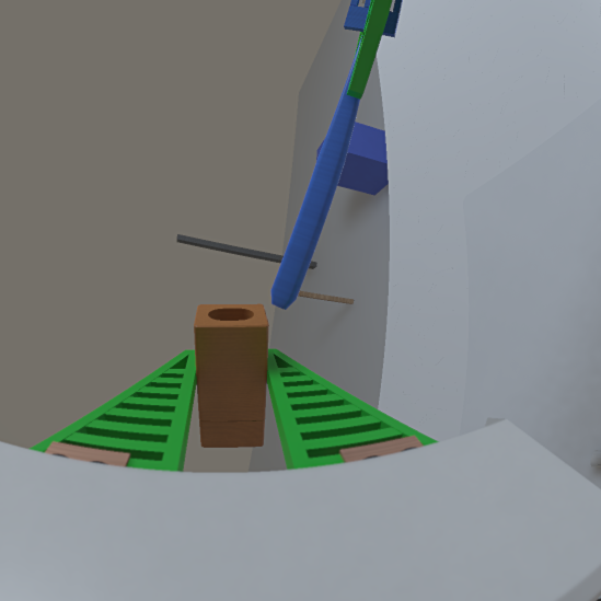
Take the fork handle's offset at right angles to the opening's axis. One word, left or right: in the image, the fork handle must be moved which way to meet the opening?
left
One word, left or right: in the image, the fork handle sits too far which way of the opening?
right
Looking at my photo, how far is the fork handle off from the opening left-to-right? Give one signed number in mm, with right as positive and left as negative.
+14.9 mm
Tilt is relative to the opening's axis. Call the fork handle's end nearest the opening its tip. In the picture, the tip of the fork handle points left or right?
left
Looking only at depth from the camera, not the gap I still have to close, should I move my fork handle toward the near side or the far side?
Toward the near side.
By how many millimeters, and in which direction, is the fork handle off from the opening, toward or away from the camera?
2.8 mm away from the camera
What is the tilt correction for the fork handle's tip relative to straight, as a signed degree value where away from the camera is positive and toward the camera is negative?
+7°
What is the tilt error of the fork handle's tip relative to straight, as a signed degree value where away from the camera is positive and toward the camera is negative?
-7°
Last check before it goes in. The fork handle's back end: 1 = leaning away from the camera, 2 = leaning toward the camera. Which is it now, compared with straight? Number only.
1
